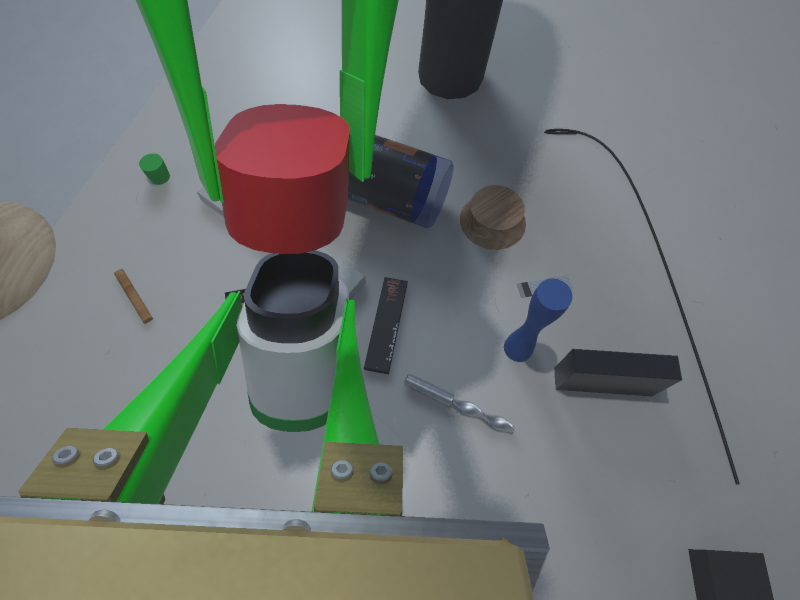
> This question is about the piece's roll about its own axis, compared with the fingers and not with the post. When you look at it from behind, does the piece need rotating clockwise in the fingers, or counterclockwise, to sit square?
counterclockwise
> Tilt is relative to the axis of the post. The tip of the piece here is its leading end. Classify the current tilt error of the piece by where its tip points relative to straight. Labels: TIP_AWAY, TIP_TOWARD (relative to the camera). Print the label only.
TIP_AWAY
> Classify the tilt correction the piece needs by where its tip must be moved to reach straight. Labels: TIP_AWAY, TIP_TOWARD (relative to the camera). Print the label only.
TIP_TOWARD
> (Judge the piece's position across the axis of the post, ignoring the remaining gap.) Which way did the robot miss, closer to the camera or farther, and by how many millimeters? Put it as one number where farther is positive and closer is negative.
+2.3 mm
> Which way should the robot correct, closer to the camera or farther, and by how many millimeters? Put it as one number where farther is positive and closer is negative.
-2.3 mm
